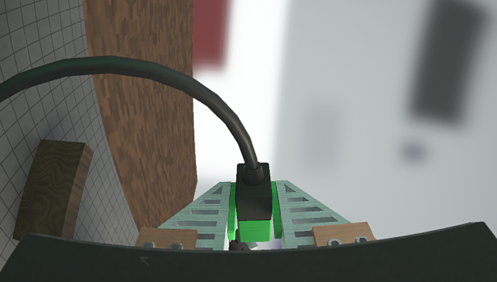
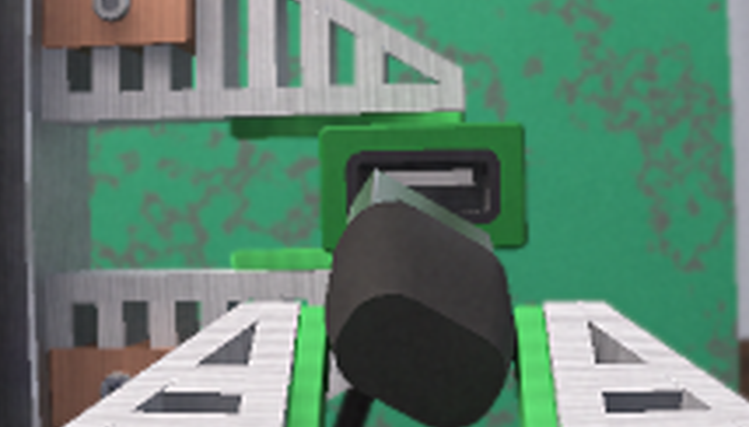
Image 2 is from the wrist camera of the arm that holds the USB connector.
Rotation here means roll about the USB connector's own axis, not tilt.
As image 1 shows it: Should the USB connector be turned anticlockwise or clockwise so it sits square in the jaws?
clockwise
